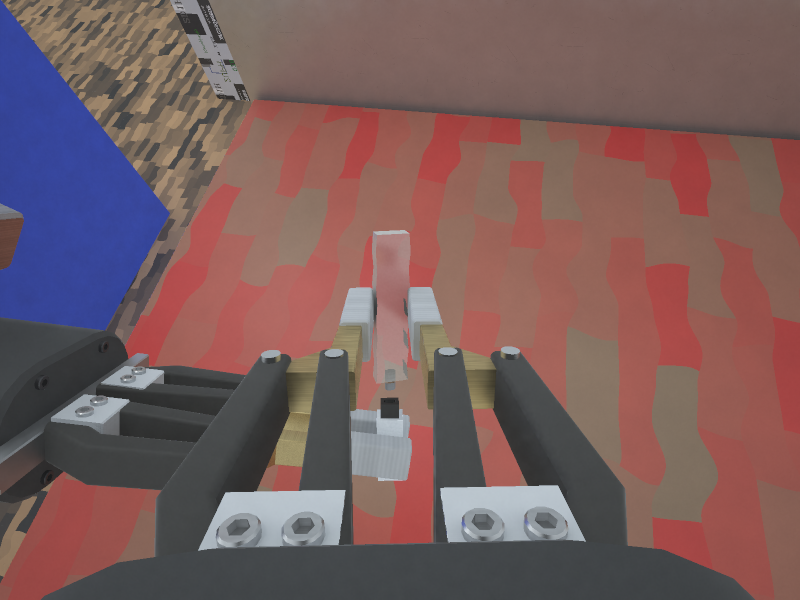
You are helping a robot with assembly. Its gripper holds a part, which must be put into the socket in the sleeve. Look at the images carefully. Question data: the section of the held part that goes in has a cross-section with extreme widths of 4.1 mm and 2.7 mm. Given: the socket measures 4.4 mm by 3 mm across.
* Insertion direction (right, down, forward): [0.01, 0.97, 0.25]
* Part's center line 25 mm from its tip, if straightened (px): (389, 327)
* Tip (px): (390, 388)
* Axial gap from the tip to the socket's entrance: 3.8 mm
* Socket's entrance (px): (389, 401)
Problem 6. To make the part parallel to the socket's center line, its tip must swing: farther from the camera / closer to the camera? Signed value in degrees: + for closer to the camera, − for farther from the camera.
6
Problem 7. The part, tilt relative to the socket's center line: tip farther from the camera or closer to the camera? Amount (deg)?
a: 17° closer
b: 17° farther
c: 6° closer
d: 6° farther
d
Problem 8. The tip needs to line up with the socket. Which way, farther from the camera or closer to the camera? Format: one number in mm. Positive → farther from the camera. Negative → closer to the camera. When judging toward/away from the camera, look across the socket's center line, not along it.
-3.1
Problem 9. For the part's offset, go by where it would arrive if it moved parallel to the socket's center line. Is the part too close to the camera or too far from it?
Too far
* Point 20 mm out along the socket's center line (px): (388, 352)
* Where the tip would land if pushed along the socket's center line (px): (390, 397)
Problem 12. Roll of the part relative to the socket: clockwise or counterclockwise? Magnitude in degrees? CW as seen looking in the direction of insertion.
Unclear from this view: somewhere between 19° clockwise and 26° counterclockwise. A closer look or another angle would help.
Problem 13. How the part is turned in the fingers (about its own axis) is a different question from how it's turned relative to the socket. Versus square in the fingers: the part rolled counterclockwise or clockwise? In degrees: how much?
Can't tell exactly from this view: probably between 17° clockwise and 27° counterclockwise. A closer look or another angle would help.
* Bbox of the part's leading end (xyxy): [385, 386, 395, 390]
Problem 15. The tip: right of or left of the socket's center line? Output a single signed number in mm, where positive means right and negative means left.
0.3
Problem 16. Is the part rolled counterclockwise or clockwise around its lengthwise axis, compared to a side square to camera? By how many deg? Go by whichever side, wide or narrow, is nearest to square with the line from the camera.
Unclear from this view: somewhere between 5° clockwise and 40° counterclockwise. I'd look again from closer, or from another side.
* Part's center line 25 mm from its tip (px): (390, 330)
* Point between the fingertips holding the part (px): (390, 304)
